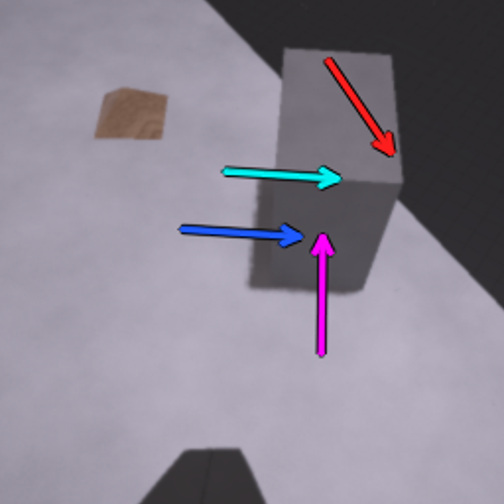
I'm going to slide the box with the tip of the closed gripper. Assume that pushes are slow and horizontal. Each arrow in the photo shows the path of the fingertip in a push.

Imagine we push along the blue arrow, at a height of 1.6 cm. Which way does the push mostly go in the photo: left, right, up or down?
right

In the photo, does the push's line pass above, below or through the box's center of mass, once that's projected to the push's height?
Below it

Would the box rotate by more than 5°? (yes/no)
yes
